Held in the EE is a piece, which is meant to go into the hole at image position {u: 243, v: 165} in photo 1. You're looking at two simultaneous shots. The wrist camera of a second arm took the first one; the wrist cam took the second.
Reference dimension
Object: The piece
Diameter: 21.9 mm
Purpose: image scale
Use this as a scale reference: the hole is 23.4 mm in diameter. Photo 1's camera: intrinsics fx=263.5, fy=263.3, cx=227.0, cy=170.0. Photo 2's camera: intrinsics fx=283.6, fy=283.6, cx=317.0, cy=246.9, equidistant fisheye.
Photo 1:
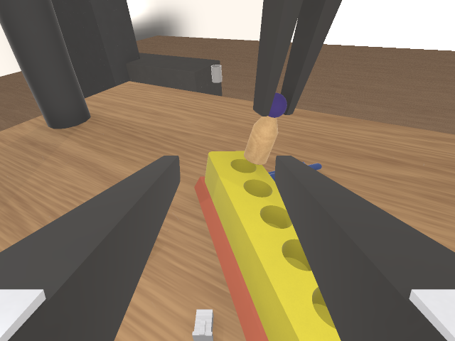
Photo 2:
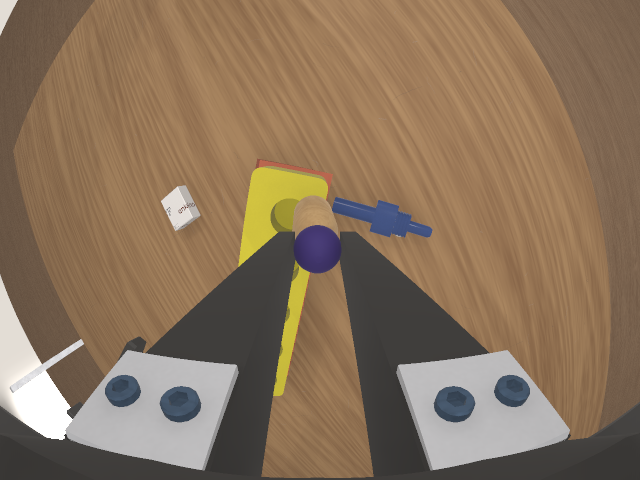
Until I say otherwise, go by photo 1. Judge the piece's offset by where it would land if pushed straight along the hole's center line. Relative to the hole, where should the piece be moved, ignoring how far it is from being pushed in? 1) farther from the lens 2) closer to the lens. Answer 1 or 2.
2
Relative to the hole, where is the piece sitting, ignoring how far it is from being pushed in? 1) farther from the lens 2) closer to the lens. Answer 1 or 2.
1
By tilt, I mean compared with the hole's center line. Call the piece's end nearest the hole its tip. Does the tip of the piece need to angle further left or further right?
Further right
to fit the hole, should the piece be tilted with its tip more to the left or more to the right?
right
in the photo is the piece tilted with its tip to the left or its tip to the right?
left
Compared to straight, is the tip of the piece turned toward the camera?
No
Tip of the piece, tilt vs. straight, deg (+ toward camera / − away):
-2°
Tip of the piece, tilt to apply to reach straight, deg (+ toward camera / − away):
2°
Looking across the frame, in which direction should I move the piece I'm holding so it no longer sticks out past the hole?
To the left.
